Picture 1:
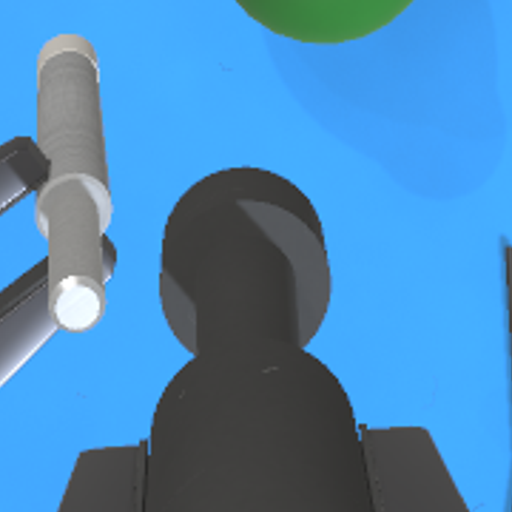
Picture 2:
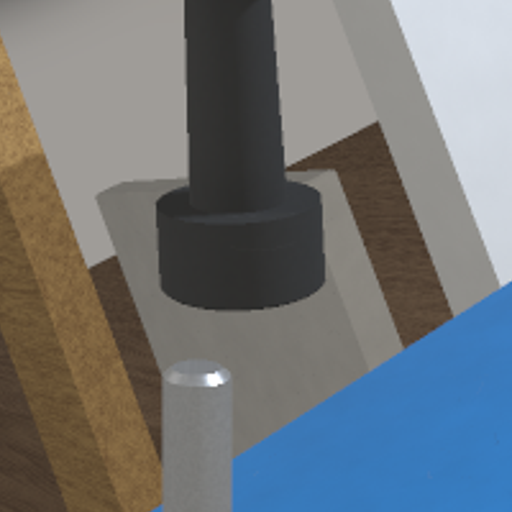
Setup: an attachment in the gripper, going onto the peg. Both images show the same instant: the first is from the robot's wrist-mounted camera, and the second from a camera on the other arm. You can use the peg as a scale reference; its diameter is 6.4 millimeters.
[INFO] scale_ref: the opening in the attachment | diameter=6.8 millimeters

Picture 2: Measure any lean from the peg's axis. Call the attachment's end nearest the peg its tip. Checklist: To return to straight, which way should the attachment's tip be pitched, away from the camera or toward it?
The tip should be pitched 5.6° toward the camera.
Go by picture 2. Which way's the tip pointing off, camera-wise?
Away from the camera.
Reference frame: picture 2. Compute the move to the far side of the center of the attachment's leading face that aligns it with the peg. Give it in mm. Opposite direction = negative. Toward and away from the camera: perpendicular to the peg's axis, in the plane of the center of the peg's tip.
-19.0
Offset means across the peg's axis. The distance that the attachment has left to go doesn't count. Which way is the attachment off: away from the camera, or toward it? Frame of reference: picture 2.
away
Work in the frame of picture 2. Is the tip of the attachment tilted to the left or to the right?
The tip is tilted to the right.
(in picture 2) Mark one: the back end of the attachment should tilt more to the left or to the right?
right
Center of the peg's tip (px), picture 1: [77, 307]
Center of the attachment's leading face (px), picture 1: [243, 246]
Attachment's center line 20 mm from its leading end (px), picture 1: [248, 340]
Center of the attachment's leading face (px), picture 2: [242, 282]
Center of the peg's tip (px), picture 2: [197, 367]
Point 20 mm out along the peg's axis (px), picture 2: [197, 152]
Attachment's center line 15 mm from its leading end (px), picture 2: [235, 145]
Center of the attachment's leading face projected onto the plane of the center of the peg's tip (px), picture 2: [242, 314]
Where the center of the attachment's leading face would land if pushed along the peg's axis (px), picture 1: [239, 233]
